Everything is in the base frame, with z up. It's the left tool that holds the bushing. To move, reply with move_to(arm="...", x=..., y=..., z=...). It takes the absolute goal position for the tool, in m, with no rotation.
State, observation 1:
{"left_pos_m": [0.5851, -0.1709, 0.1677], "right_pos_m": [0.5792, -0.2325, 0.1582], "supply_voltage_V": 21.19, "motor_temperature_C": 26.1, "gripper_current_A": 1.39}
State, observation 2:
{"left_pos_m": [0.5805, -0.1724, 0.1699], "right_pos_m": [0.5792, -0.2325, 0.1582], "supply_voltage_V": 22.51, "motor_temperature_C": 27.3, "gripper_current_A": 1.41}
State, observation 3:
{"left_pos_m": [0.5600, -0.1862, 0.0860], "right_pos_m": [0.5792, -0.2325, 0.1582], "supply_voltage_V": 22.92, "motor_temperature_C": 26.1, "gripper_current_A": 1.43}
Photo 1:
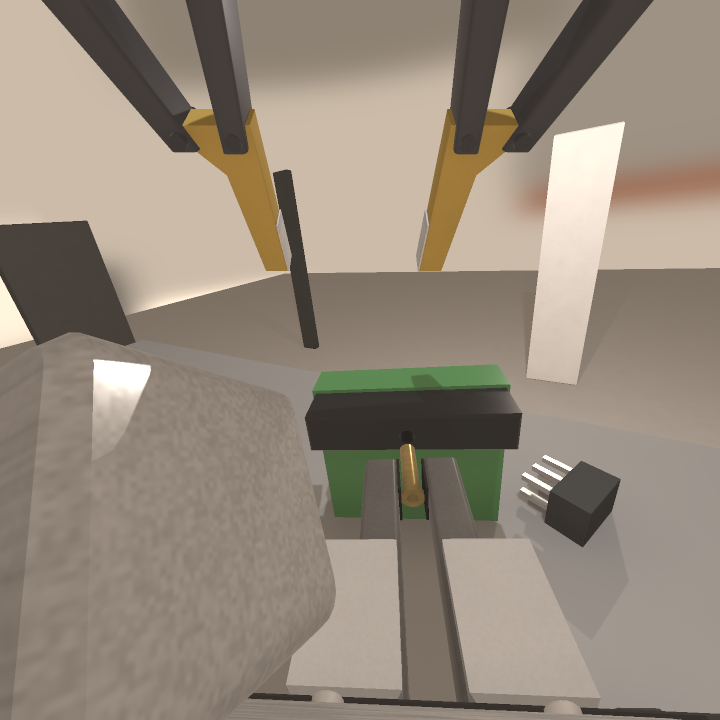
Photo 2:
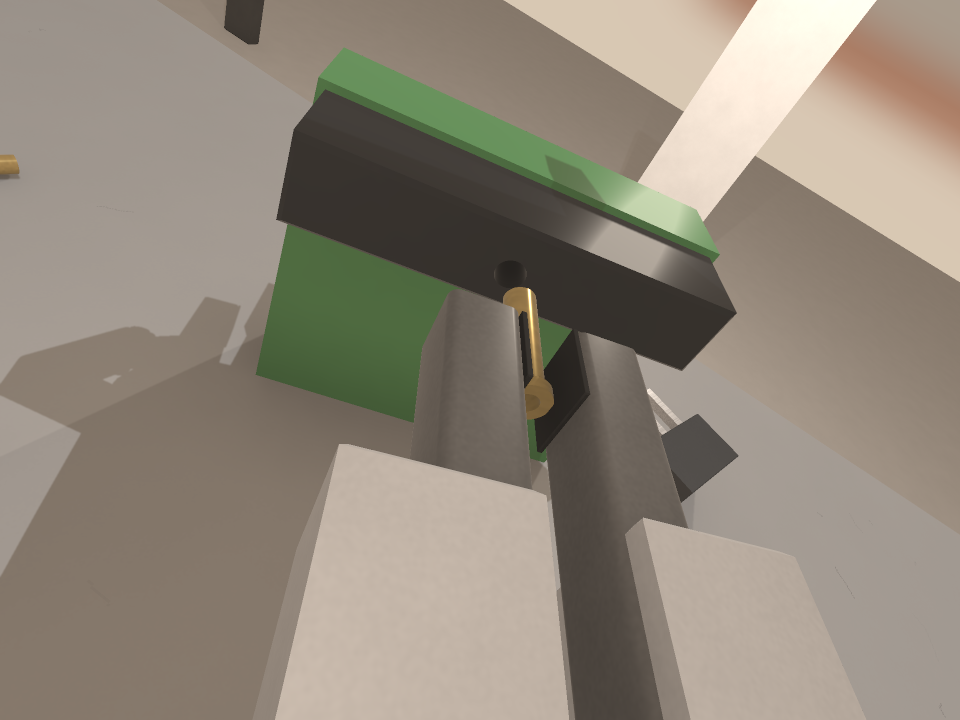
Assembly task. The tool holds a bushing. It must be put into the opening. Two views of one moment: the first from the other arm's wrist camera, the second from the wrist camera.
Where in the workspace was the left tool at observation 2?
[0.5805, -0.1724, 0.1699]

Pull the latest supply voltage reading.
22.92 V
